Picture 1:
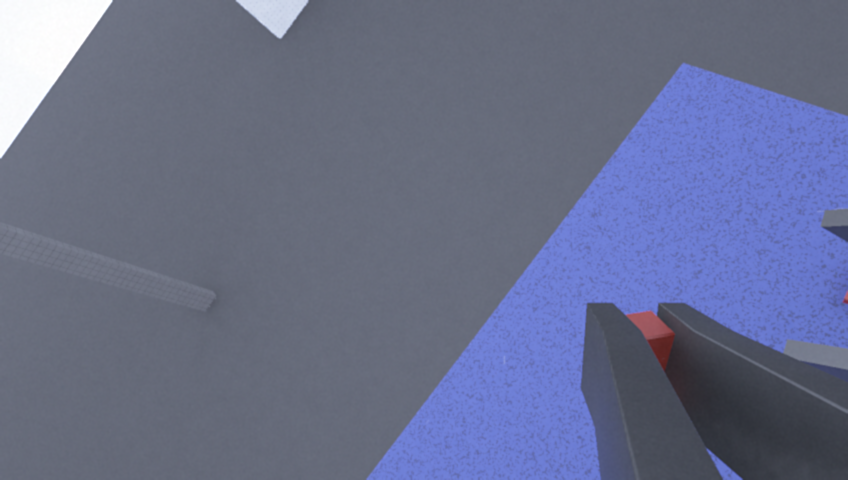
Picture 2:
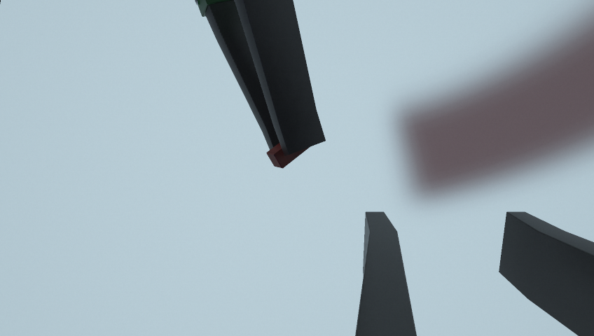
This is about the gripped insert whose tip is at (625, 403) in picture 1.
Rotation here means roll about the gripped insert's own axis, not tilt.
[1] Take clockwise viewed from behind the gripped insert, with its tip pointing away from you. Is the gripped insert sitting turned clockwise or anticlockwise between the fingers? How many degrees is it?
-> 13.5° anticlockwise
